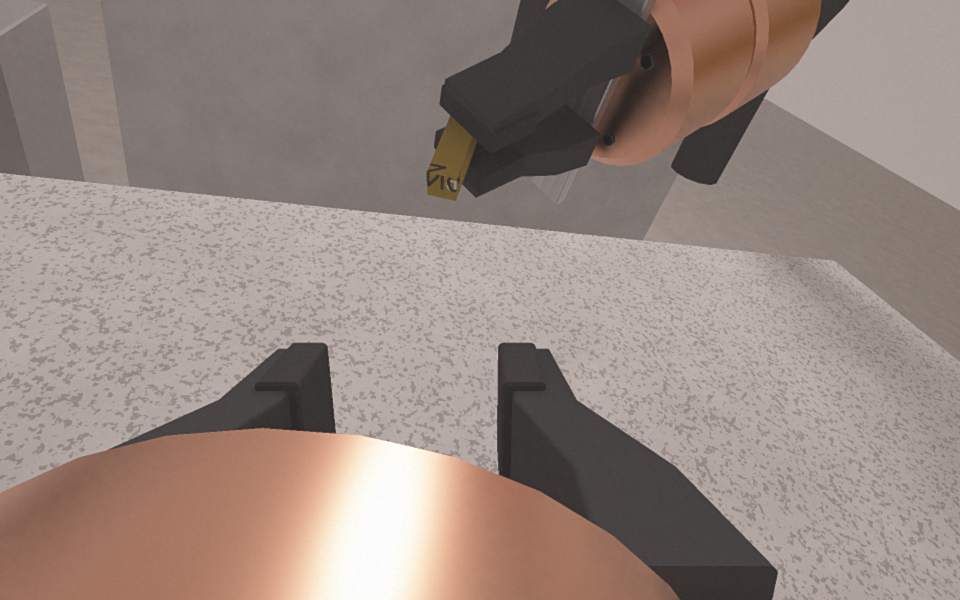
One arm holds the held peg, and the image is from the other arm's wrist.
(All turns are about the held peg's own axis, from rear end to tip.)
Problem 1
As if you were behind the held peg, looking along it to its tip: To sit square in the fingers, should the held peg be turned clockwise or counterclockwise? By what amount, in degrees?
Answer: Counterclockwise, 6°
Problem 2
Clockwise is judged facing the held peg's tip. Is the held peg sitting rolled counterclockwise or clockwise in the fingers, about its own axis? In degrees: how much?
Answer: Counterclockwise, 6°
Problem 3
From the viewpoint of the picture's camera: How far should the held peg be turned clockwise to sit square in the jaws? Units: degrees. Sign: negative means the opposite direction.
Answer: 6
